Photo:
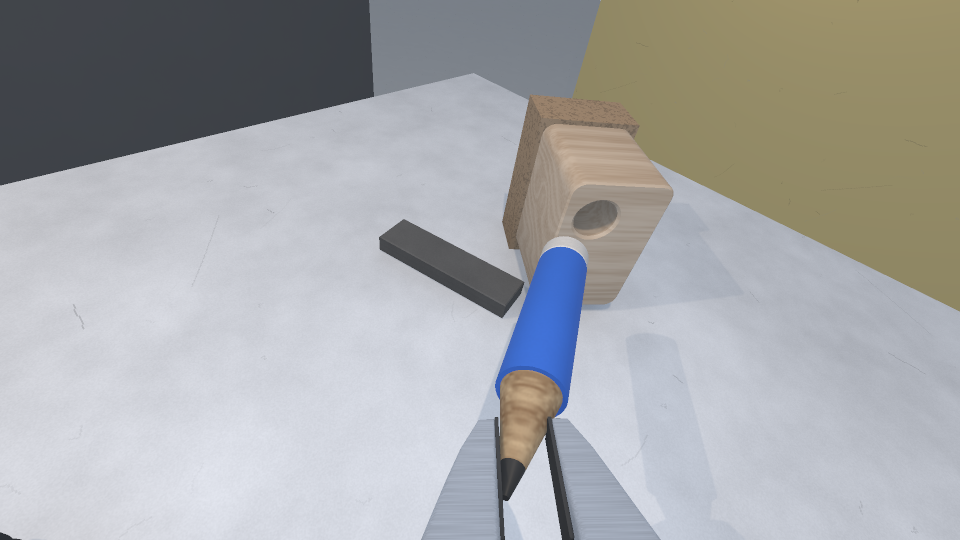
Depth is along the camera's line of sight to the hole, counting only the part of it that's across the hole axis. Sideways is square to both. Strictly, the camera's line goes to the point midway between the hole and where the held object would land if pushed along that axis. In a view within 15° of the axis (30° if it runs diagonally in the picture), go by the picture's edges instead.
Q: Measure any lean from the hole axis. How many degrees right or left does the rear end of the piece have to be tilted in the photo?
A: 14° right.
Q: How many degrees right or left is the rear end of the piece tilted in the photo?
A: 14° left.
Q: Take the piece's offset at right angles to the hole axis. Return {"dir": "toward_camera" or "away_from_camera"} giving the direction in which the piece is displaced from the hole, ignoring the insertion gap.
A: {"dir": "toward_camera"}
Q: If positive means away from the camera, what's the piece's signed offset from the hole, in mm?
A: -15.5 mm
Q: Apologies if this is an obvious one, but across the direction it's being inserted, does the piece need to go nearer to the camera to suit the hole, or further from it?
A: further
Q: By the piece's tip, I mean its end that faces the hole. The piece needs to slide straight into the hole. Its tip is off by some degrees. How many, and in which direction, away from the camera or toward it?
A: 24 degrees, away from the camera.
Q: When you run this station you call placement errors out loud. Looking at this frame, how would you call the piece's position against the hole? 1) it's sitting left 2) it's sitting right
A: 1
